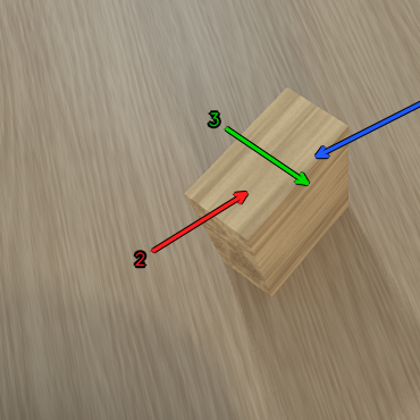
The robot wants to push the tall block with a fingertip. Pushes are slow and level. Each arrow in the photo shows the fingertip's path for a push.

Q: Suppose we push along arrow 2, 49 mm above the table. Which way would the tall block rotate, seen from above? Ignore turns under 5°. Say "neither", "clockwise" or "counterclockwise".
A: neither
